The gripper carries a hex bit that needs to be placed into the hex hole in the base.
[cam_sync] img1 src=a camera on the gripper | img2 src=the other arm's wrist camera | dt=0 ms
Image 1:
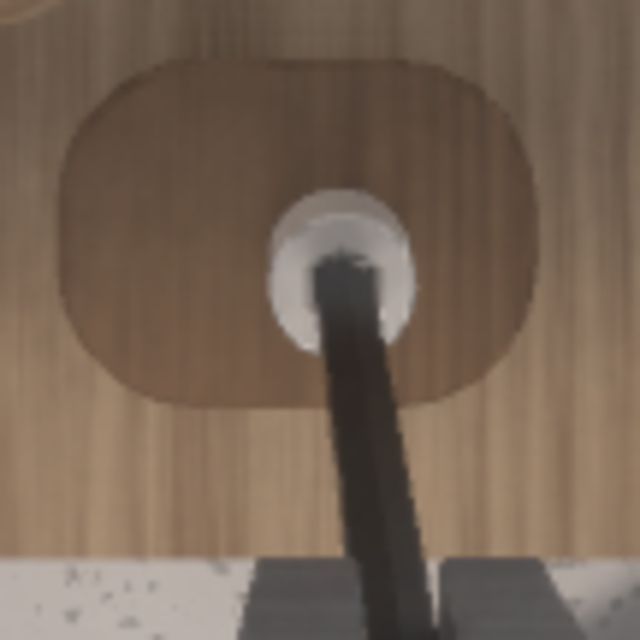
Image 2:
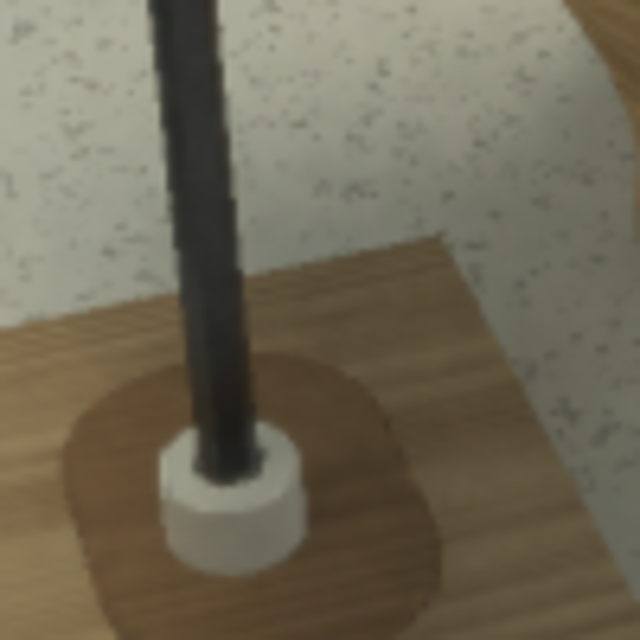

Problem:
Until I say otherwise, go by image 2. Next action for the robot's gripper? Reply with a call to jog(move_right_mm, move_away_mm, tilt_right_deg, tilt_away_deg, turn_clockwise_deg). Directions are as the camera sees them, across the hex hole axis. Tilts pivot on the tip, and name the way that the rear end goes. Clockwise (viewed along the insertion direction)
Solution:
jog(0.0, 0.0, 0, 0, 0)
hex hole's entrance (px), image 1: [343, 287]
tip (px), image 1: [343, 288]
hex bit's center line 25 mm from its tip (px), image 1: [361, 410]
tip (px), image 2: [228, 460]
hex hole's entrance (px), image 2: [228, 461]
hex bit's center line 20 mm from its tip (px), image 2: [207, 255]
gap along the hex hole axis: 0.1 mm
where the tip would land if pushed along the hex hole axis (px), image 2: [228, 461]
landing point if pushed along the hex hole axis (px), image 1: [343, 287]
